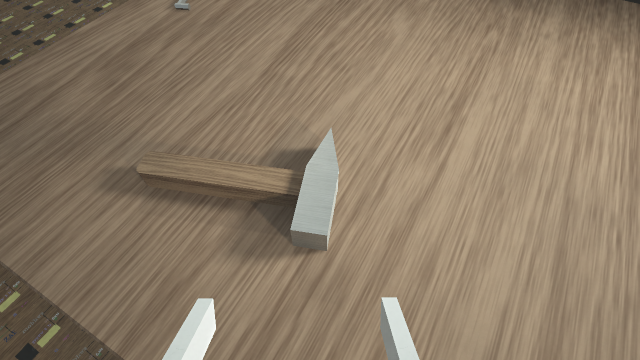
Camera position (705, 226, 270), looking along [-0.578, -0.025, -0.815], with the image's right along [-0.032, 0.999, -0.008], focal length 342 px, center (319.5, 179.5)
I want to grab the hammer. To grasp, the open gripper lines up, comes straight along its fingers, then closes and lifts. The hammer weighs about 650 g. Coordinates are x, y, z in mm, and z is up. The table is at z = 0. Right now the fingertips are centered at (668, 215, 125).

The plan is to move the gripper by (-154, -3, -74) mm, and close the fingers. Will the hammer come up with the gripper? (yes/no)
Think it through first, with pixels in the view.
Open fingertips: (273, 145) and (352, 144)
Their height above the table: 51 mm
Way in: clear.
Between the pads: nothing. They close 22 mm to the side of it.
Answer: no
